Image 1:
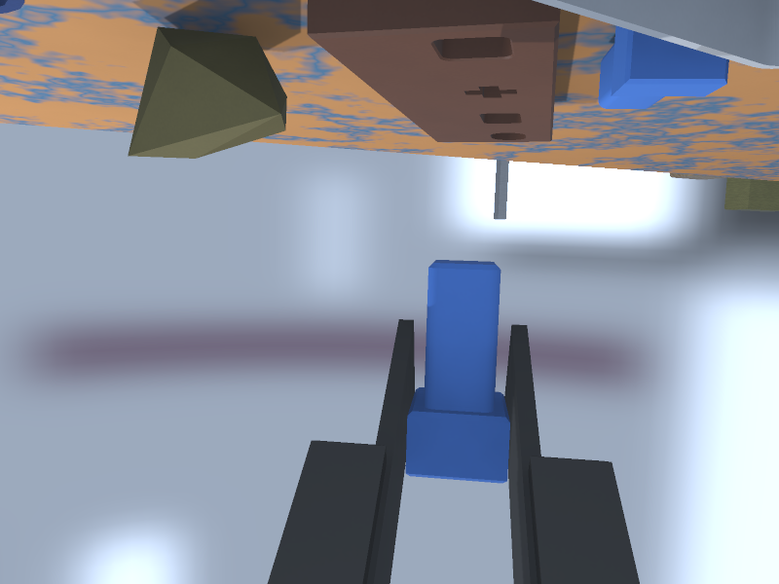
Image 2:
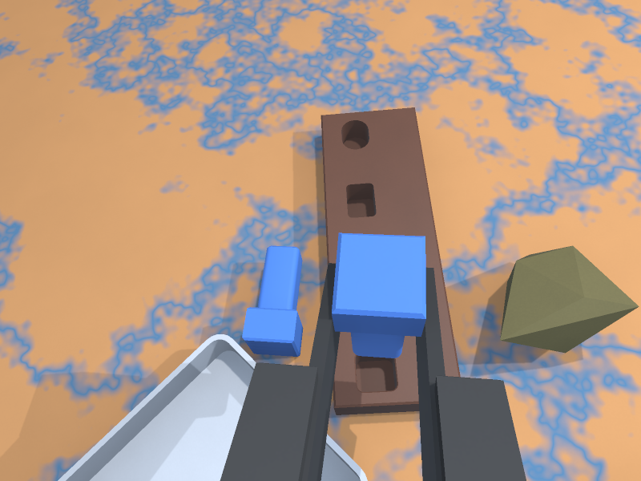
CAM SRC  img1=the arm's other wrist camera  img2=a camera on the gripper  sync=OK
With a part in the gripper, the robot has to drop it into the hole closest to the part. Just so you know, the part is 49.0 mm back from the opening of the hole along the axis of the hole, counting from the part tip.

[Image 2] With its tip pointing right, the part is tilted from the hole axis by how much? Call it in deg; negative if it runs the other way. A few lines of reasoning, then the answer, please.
Tip at (377, 334)
30 mm back along its center line: (378, 301)
If it were straight, that would be at (379, 301)
The difference has a component of 0.4 px left
At about 3.46 px/mm, that's 0.4 / 3.46 = 0.1 mm
Its back end leans asin(0.1 / 30) = 0° that way
Answer: 0
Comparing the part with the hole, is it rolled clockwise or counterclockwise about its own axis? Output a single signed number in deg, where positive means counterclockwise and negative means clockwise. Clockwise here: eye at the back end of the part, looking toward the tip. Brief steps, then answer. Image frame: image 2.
Across its tip, its midline runs from (356, 332) to (398, 335)
Matched to the hole, that would run from (356, 335) to (398, 333)
So it's rolled about 7° clockwise
Answer: -7
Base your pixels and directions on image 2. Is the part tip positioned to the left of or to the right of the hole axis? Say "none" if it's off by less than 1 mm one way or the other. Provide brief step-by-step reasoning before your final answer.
Tip at (377, 334), hole at (375, 371)
Gap along the axis ≈ 49.0 mm
Pushed straight in, it lands at (375, 370)
Its miss has a component of 0.1 px left
Scale that way ≈ 2.34 px/mm
Offset = 0.1 / 2.34 = 0.0 mm
Answer: none
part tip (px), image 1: (464, 262)
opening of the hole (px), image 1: (473, 49)
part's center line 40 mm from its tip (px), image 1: (458, 424)
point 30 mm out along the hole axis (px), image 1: (468, 181)
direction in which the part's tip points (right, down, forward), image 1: [0.03, -0.99, -0.11]
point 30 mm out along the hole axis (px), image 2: (376, 350)
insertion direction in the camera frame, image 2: [0.08, 0.48, 0.87]
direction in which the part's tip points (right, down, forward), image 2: [0.09, 0.48, 0.87]
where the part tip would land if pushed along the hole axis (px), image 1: (474, 50)
